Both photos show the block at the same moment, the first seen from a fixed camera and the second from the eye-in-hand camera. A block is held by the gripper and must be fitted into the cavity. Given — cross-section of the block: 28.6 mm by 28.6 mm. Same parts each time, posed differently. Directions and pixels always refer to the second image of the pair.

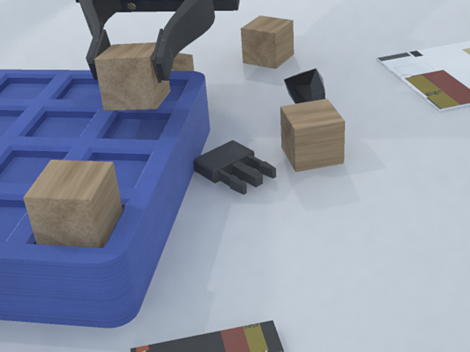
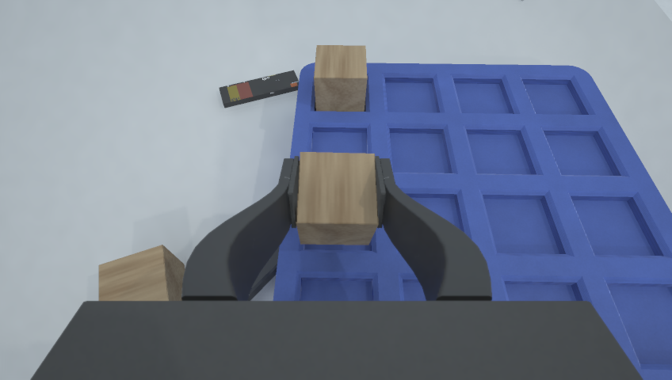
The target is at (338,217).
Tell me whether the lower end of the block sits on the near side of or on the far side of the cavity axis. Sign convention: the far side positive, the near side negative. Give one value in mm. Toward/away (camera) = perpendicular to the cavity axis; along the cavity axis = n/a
-3.5

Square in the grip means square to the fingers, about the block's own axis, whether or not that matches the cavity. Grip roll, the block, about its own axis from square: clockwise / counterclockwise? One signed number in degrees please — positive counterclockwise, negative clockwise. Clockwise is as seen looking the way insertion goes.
0

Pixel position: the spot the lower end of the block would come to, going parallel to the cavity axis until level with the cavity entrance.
(334,224)

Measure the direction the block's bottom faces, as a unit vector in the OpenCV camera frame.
[-0.04, 0.42, 0.91]

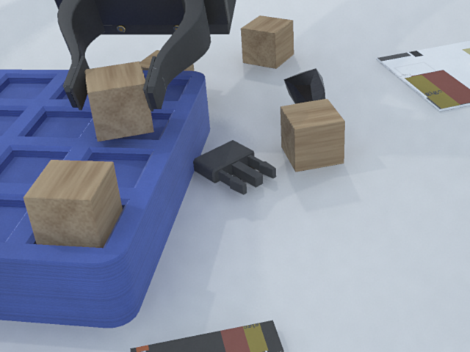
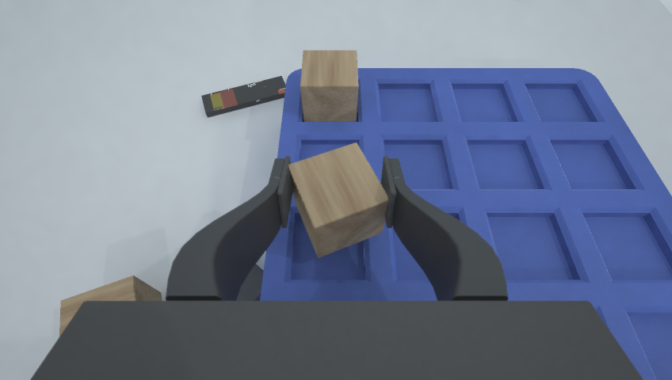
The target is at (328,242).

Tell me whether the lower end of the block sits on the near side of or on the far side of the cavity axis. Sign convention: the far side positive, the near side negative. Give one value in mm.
9.7

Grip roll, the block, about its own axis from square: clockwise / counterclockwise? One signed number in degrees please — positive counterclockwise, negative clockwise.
23

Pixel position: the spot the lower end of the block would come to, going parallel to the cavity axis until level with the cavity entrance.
(337,221)

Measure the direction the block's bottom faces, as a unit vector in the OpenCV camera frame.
[0.00, 0.54, 0.84]

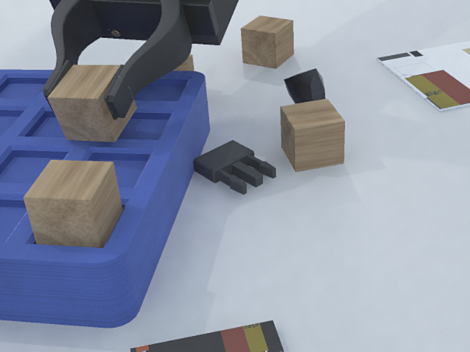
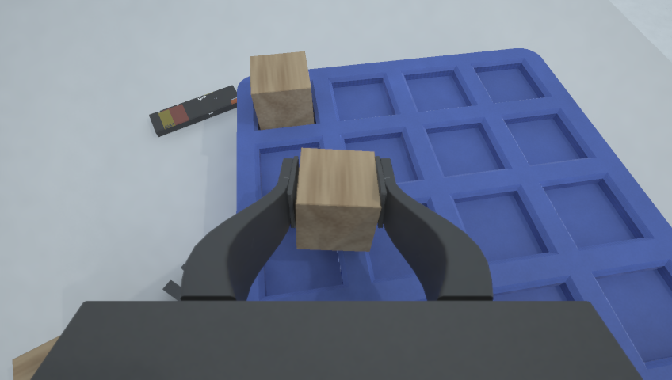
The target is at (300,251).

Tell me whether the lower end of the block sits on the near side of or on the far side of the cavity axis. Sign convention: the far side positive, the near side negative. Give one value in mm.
9.7

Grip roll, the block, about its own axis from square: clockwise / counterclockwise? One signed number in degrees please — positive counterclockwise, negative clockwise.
0

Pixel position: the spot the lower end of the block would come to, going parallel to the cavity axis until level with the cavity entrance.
(333,226)

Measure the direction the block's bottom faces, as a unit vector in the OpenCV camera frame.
[-0.08, 0.68, 0.73]
